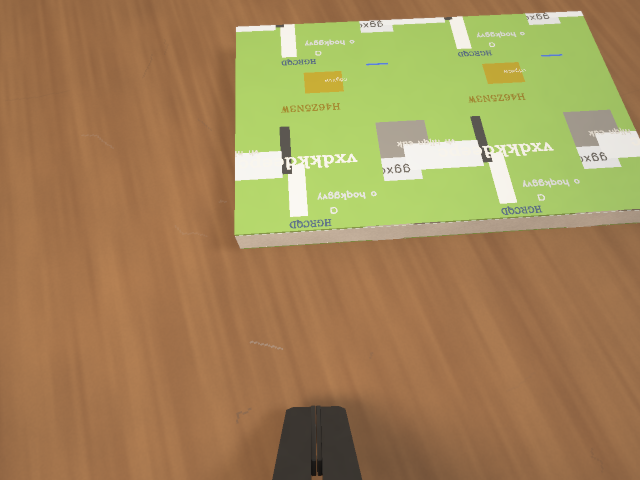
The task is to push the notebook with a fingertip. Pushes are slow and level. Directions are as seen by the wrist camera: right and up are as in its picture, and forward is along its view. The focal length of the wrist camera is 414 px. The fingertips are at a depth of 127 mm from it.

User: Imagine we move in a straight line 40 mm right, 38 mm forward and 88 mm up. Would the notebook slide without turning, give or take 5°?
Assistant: Yes

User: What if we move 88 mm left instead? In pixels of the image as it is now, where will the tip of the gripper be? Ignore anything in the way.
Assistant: (27, 413)
